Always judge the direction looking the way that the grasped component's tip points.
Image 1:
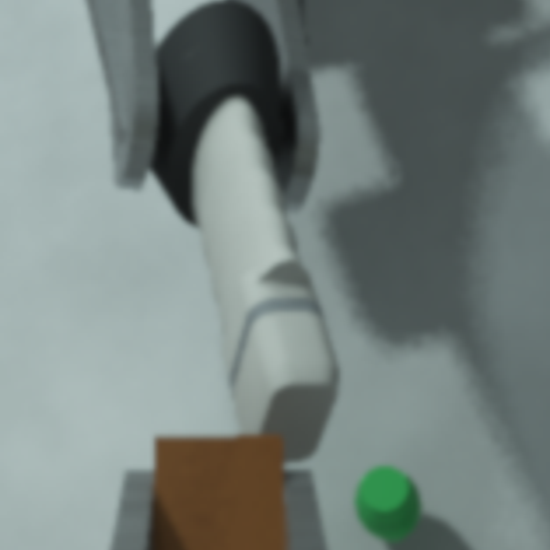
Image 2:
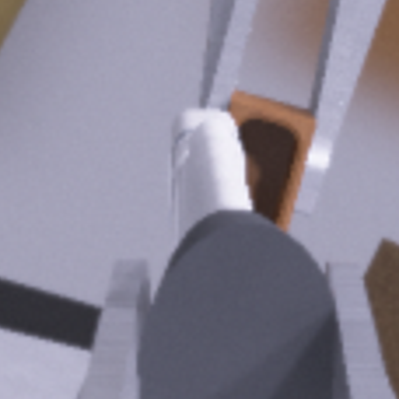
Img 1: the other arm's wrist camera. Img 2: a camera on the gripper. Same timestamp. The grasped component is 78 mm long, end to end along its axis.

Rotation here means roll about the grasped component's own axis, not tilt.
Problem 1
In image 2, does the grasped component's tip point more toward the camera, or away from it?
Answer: Away

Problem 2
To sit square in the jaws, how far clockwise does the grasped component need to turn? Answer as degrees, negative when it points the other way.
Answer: -4
